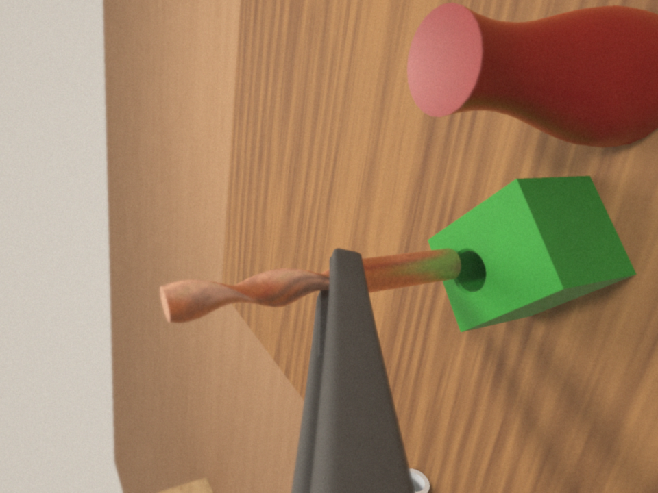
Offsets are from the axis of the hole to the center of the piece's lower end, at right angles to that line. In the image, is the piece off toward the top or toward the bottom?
Top

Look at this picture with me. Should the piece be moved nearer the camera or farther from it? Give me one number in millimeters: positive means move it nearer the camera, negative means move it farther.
+4 mm
